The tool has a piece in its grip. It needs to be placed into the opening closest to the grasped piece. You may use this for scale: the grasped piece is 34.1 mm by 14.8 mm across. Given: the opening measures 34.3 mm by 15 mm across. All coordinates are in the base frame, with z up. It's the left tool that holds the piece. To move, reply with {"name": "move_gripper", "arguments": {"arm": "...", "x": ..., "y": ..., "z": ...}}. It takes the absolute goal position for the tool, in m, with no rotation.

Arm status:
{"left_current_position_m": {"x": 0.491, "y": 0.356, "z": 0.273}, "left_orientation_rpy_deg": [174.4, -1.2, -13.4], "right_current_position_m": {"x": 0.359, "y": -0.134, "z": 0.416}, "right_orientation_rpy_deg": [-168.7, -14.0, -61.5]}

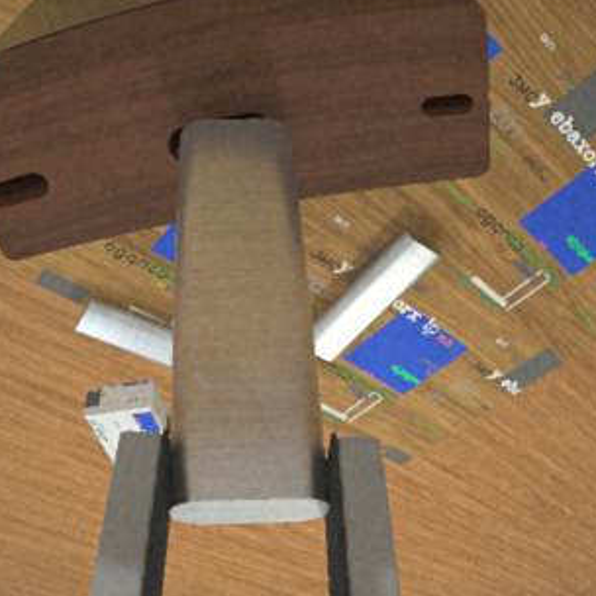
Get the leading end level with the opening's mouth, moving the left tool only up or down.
{"name": "move_gripper", "arguments": {"arm": "left", "x": 0.491, "y": 0.356, "z": 0.267}}
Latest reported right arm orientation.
[-168.7, -14.0, -61.5]
